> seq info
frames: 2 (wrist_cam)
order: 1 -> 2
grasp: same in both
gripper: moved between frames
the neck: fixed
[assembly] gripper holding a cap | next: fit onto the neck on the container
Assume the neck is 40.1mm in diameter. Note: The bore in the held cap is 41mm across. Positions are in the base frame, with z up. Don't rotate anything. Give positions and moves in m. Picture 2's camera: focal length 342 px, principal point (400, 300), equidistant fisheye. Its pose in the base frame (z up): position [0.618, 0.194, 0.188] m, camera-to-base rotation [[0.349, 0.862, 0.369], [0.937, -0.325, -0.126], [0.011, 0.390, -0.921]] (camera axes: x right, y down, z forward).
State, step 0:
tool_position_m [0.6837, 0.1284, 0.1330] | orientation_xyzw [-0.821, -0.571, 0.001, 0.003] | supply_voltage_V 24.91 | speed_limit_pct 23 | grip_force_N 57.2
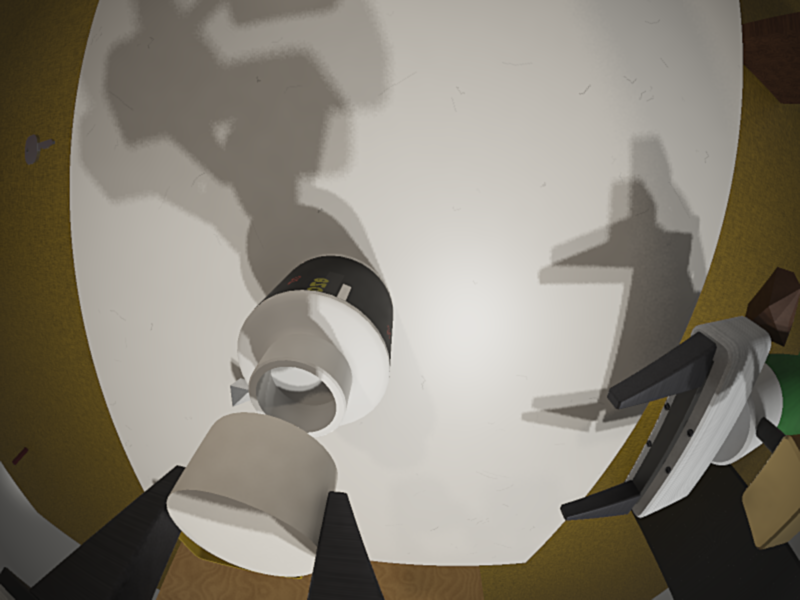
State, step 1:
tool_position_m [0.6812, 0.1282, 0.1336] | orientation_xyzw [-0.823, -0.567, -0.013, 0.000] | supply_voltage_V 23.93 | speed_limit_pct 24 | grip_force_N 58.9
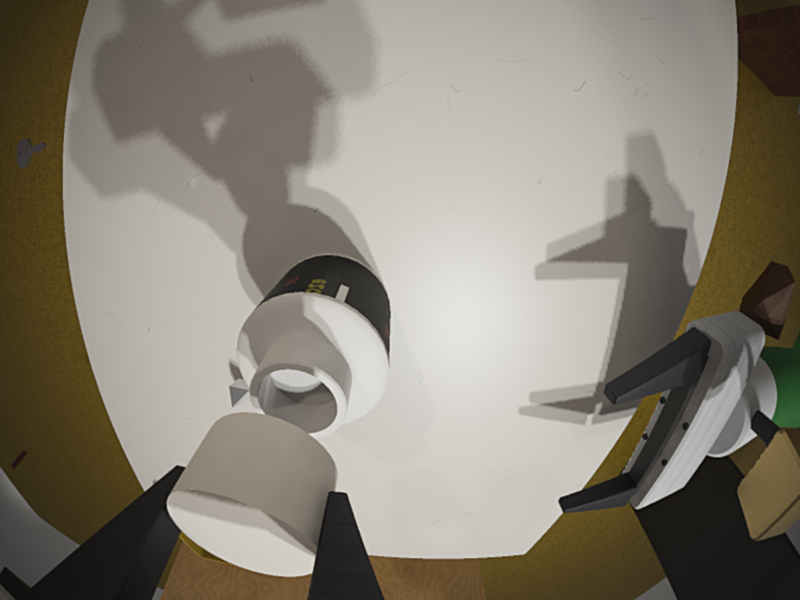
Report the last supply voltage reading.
23.93 V
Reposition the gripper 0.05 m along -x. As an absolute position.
[0.6312, 0.1282, 0.1336]
